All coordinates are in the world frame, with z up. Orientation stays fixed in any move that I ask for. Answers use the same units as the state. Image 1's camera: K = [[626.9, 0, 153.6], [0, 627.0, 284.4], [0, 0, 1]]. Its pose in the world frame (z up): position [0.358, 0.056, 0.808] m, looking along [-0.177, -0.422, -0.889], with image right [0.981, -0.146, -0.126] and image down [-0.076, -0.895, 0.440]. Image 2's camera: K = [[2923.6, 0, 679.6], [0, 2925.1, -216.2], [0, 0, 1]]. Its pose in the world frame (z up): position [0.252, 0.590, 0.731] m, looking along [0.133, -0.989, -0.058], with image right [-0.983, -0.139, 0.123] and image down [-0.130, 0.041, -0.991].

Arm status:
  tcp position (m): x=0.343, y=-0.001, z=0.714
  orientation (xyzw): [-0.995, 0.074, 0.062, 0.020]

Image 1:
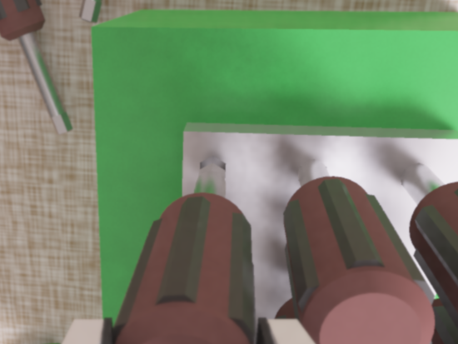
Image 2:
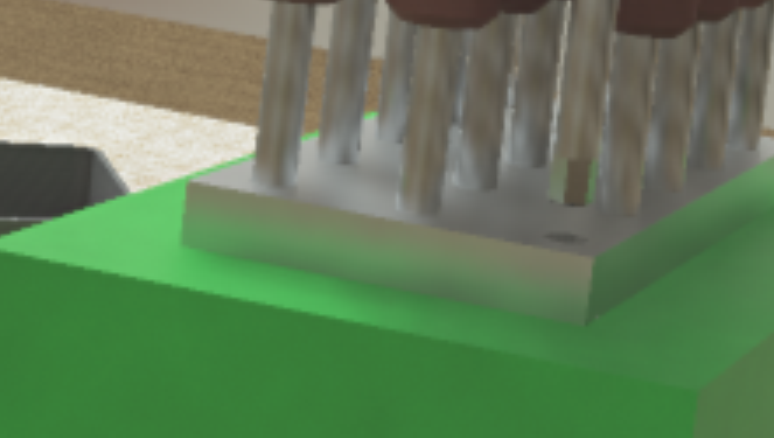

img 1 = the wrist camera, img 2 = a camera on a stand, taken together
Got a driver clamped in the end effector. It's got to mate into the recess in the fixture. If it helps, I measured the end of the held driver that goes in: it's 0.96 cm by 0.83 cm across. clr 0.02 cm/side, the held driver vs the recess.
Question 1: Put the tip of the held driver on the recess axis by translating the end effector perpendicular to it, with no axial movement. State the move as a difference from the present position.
x=0.000, y=0.000, z=0.000
